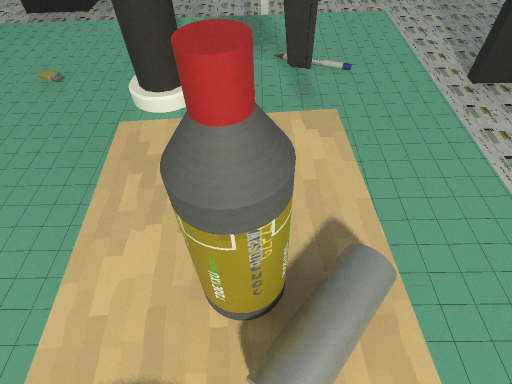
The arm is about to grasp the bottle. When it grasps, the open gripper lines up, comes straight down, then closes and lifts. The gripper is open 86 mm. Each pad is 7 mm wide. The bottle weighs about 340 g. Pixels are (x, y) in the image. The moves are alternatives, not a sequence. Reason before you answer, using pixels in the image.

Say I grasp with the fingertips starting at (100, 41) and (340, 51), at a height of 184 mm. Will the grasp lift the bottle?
Way in: clear.
The fingers overlap it by 3 mm from their tips.
Width at the pads: 27 mm
Once gripped, the pads press on it head-on.
Weight: about 340 g
Center of mass: (236, 222), 4 mm horizontally from the middle of where it's gripped
The pads can hold that.
Answer: Yes

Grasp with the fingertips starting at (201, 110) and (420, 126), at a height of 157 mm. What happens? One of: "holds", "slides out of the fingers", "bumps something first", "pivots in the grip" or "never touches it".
Way in: a finger hits the bottle at (186, 34).
Answer: bumps something first
